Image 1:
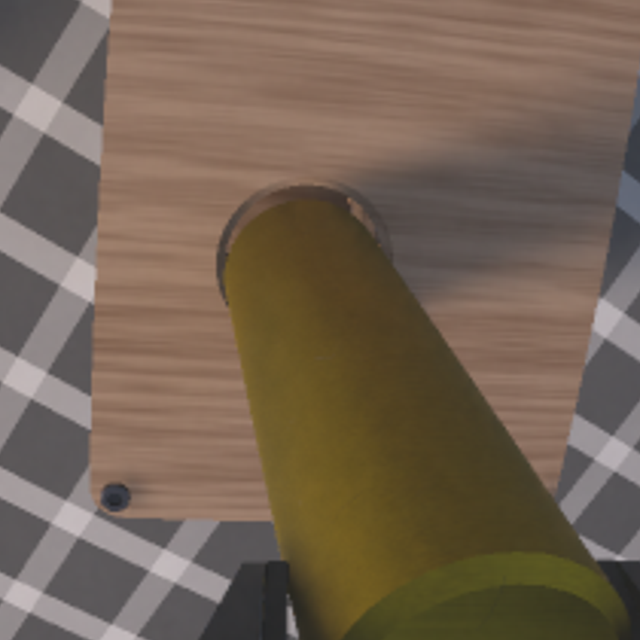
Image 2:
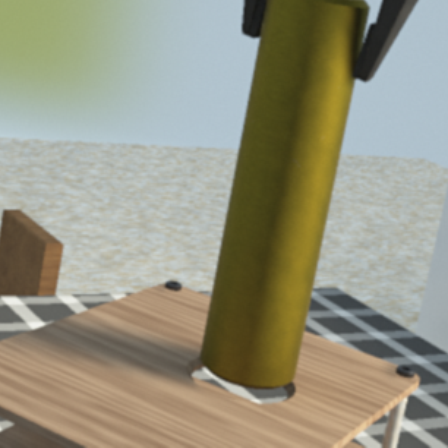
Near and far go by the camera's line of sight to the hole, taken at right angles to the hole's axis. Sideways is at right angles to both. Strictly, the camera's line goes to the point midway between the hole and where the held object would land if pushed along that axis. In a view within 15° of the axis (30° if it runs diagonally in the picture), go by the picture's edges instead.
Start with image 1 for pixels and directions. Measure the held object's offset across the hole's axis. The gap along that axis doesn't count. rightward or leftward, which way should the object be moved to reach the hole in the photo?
rightward
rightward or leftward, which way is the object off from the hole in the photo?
leftward
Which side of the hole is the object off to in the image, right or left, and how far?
Left, 1 mm
